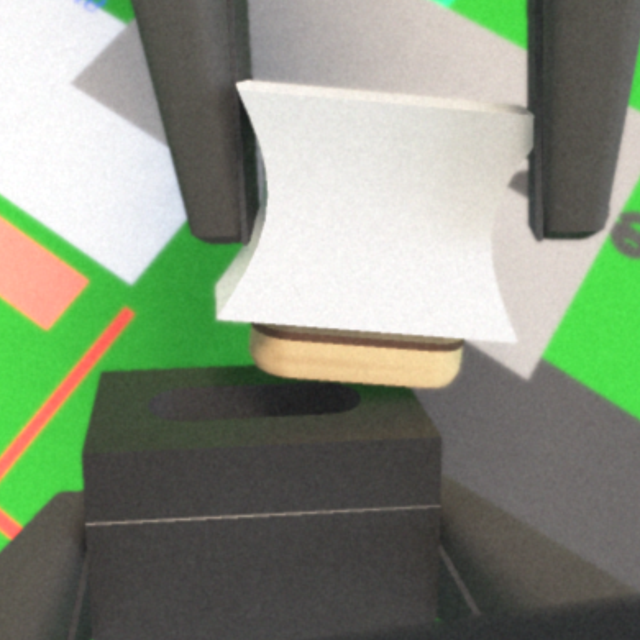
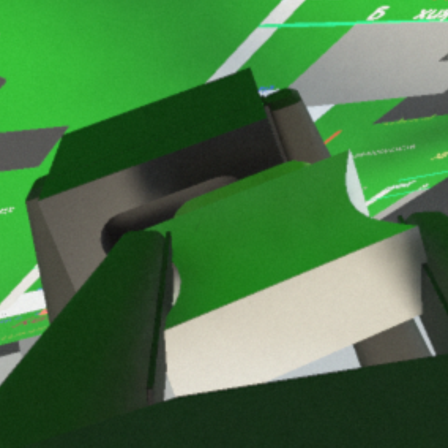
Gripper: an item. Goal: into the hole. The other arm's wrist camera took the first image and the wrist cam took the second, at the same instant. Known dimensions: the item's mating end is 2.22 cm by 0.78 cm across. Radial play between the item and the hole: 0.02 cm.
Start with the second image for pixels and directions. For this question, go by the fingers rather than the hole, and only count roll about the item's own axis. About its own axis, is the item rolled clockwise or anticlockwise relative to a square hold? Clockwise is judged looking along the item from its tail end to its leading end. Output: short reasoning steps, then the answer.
Across its leading end, its midline runs from (176, 231) to (315, 176)
Square in the fingers, that would run from (172, 214) to (318, 193)
So it's rolled about 15° anticlockwise
Final answer: anticlockwise

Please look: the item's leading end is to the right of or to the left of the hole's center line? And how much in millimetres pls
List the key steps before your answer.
Leading end at (247, 203), hole at (177, 220)
Gap along the axis ≈ 3.2 mm
Pushed straight in, it lands at (245, 194)
Its miss has a component of 70.4 px to the right
Scale that way ≈ 7.01 px/mm
Offset = 70.4 / 7.01 = 10.0 mm
Final answer: 10.0 mm right

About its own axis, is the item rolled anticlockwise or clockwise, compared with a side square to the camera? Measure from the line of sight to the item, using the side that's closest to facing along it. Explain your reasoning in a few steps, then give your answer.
Across its leading end, its midline runs from (176, 231) to (315, 176)
Square to the camera, that would run from (179, 239) to (312, 169)
So it's rolled about 7° clockwise
Final answer: clockwise

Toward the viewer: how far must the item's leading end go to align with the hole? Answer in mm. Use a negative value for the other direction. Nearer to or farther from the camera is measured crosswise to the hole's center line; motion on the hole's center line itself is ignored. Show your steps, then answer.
The second image: leading end at (247, 203), hole at (177, 220)
The first image: leading end at (352, 367), hole at (254, 400)
Let g be the gap along the axis, d the offset away from the second image's camera, and s the offset to the right in the second image
s ≈ 10.0 mm
In the second image it looks -1.9 mm out along the axis: 0.44 g + 0.89 d - 0.08 s = -1.9
In the first image it looks 3.3 mm out along the axis: 0.91 g - 0.41 d - 0.07 s = 3.3
Solving: g = 3.1 mm, d = -2.8 mm
Final answer: -2.8

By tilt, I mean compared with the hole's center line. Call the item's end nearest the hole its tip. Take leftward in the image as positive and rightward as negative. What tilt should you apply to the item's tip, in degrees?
-7°

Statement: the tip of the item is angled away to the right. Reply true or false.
false

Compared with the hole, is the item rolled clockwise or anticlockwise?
clockwise

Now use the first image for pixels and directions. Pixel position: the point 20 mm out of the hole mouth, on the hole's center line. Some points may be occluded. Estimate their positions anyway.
(251, 215)

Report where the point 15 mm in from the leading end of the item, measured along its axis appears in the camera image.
(370, 230)

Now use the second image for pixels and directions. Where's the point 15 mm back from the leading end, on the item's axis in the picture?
(272, 256)

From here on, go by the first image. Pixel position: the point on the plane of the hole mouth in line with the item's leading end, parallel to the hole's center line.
(352, 395)

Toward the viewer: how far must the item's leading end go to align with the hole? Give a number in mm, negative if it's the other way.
+1.6

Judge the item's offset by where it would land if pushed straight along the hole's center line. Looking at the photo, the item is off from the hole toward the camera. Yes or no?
No
